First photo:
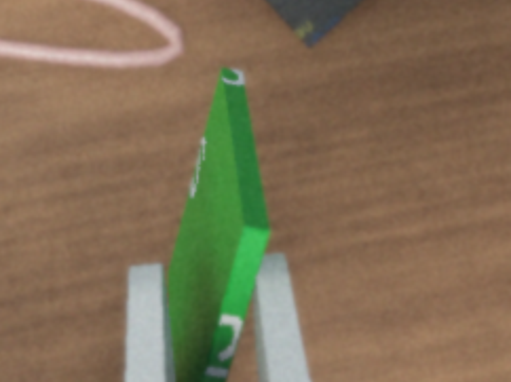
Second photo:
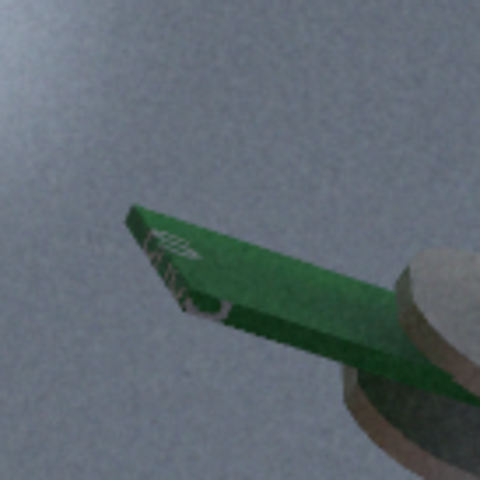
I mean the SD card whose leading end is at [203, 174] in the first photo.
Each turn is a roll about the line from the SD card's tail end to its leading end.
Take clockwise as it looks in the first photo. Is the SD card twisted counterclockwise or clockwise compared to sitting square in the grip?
clockwise
